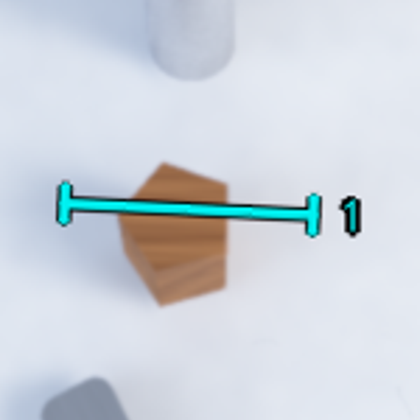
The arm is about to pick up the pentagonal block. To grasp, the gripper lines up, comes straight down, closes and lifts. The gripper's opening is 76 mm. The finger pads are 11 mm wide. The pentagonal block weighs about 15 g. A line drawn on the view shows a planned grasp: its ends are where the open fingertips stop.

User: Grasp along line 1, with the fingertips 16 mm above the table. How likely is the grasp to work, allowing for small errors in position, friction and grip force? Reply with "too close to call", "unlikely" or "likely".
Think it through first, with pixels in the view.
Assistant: Open fingertips: (64, 203) and (313, 215)
Way in: clear.
The fingers overlap it by 19 mm from their tips.
Width at the pads: 28 mm
Once gripped, the pads press on it about 20° from head-on.
Weight: about 15 g
Center of mass: (179, 236), 10 mm horizontally from the middle of where it's gripped
The pads can hold that.
Answer: likely
